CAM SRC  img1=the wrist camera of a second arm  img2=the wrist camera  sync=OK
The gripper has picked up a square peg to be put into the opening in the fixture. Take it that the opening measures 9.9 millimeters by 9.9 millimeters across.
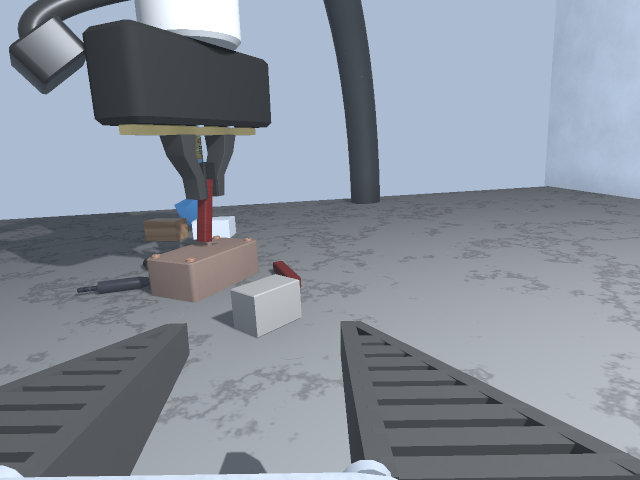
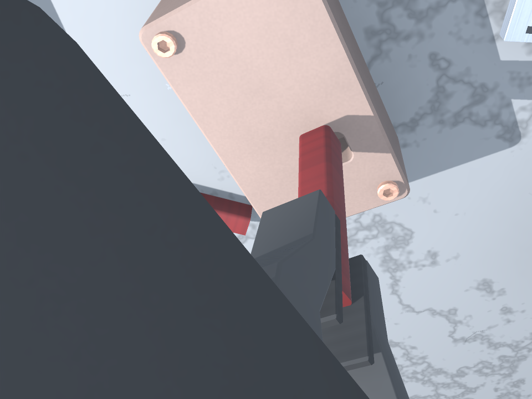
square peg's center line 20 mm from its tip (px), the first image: (204, 214)
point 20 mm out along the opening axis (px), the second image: (332, 199)
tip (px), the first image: (204, 241)
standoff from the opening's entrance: 3.6 mm
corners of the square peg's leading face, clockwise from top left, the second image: (296, 136), (328, 123), (343, 147), (312, 159)
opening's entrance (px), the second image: (330, 152)
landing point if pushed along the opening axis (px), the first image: (205, 245)
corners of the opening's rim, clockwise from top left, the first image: (201, 245), (209, 242), (219, 243), (210, 245)

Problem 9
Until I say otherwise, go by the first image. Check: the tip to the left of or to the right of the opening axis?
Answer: left

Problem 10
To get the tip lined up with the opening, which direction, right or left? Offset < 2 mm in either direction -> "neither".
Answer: right
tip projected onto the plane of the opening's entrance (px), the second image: (320, 134)

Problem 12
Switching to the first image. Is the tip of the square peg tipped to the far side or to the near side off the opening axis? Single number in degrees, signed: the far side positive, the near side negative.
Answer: -3

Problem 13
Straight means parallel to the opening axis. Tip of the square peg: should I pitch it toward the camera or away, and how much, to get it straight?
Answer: Away, 3°
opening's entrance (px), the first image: (210, 244)
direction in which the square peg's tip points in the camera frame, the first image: [-0.05, 0.99, 0.13]

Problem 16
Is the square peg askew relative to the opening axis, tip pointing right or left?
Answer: left

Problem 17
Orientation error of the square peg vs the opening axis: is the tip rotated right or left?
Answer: left
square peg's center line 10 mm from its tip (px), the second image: (320, 168)
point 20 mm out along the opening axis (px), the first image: (207, 218)
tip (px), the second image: (320, 141)

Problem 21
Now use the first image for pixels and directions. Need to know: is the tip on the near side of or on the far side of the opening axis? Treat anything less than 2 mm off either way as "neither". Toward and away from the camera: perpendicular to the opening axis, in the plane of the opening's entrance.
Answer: near side

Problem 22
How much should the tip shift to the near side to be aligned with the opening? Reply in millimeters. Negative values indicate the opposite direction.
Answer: -4.6

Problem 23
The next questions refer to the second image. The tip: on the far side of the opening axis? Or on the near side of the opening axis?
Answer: near side

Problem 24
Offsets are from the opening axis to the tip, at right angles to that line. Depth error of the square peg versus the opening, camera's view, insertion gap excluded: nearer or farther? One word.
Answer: nearer
